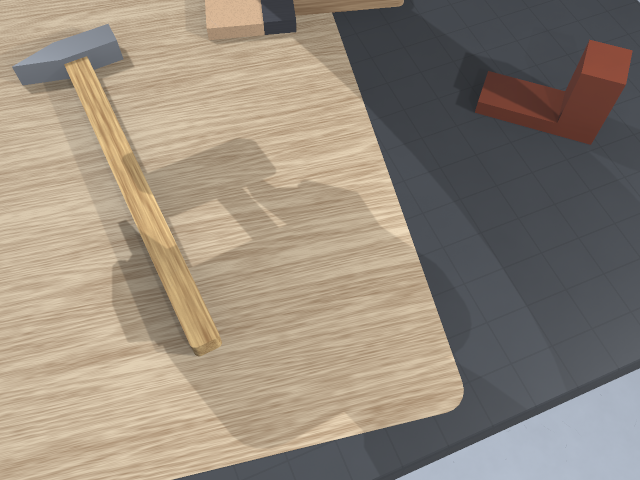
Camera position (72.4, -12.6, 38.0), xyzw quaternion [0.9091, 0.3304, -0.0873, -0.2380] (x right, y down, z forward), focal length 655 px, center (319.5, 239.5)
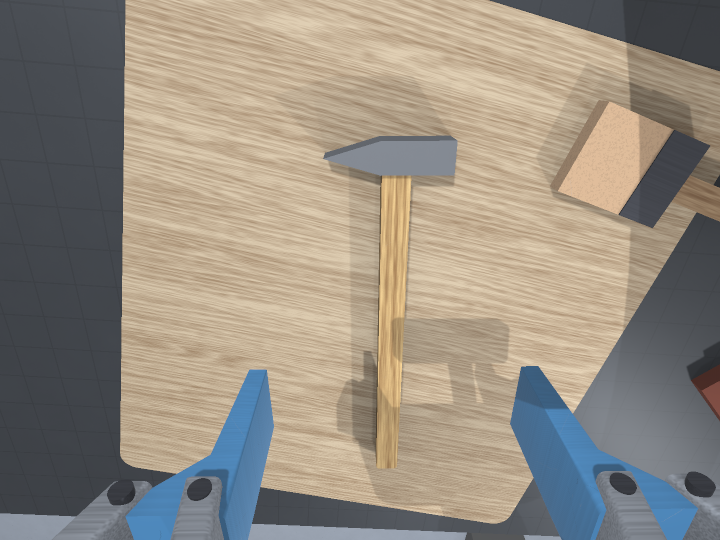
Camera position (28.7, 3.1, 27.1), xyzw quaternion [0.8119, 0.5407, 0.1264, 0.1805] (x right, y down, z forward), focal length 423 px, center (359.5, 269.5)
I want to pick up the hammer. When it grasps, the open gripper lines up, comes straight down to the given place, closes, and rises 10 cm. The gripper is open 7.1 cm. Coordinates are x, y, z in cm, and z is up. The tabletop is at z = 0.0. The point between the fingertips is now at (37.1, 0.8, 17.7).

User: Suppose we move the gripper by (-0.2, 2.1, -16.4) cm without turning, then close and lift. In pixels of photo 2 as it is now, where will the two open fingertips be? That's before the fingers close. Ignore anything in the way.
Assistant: (345, 202) and (458, 201)

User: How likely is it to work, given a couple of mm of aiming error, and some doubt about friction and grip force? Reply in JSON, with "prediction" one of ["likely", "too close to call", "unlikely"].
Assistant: {"prediction": "too close to call"}

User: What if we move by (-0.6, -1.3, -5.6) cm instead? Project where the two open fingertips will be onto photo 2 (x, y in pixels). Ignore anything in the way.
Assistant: (261, 301) and (435, 299)

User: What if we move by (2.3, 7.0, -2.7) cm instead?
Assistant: (498, 330) and (703, 328)
